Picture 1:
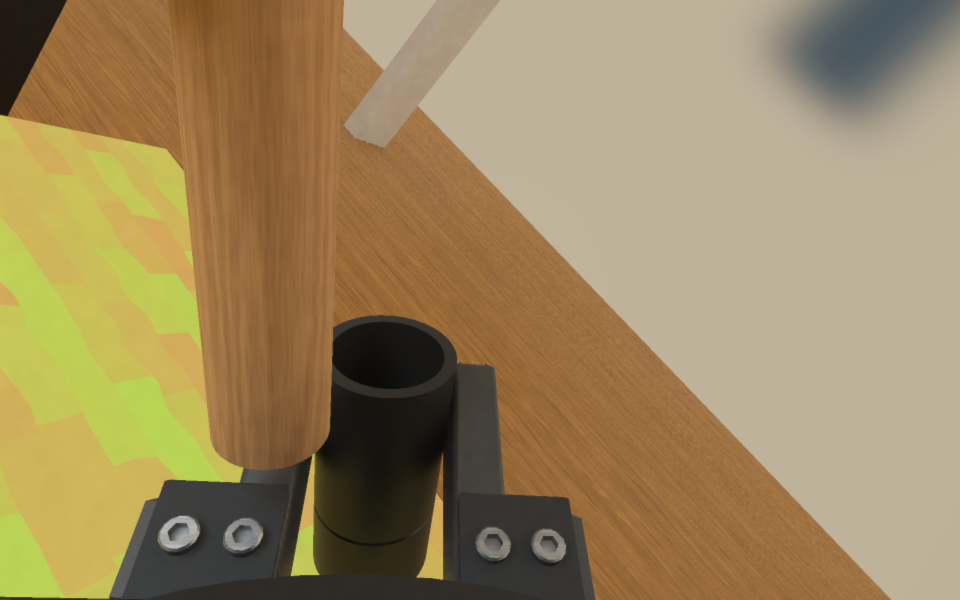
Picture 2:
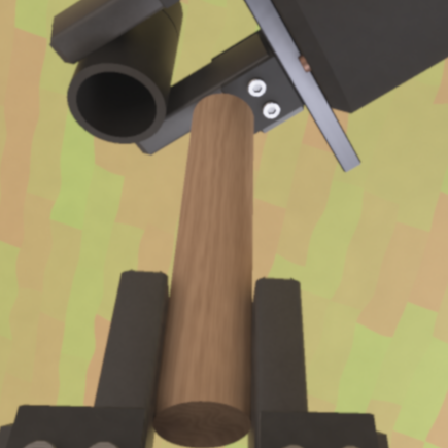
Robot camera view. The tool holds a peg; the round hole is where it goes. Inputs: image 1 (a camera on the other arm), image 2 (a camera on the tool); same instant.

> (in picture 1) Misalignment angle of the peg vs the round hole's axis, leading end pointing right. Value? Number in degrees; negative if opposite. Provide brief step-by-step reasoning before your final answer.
Leading end at [271, 427]
50 mm back along its center line: [259, 29]
If it were straight, that would be at [259, 29]
The difference has a component of 0.0 px left
At about 11.3 px/mm, that's 0.0 / 11.3 = 0.0 mm
Its tail end leans asin(0.0 / 50) = 0° that way
=> 0
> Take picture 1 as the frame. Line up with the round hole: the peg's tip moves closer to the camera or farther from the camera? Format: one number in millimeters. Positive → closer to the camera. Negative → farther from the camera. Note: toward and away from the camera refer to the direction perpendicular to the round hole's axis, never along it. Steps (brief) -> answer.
Picture 1: leading end at [271, 427], round hole at [388, 352]
Picture 2: leading end at [223, 119], round hole at [116, 105]
Let g be the gap along the axis, d the offset away from picture 1's camera, and s the offset to the right in picture 1
s ≈ -16.7 mm
In picture 1 it looks -11.2 mm out along the axis: 0.81 g + 0.58 d + 0.06 s = -11.2
In picture 2 it looks 25.2 mm across the axis (right is positive): -0.56 d - 0.83 s = 25.2
Solving: g = 1.9 mm, d = -20.2 mm
=> -20.2
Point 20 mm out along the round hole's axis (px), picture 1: [397, 247]
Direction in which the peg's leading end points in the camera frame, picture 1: [-0.15, 0.85, 0.50]
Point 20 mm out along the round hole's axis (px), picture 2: [102, 156]
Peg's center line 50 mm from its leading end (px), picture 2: [213, 269]
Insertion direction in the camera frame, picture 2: [-0.06, -0.70, 0.71]
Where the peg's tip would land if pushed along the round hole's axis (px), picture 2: [223, 114]
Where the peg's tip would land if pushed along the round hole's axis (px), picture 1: [272, 438]
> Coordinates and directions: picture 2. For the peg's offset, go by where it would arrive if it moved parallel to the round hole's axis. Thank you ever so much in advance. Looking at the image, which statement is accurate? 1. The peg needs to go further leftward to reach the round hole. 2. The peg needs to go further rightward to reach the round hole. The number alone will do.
1
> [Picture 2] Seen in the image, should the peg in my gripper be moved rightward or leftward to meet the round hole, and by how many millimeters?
Leftward, 26.0 mm
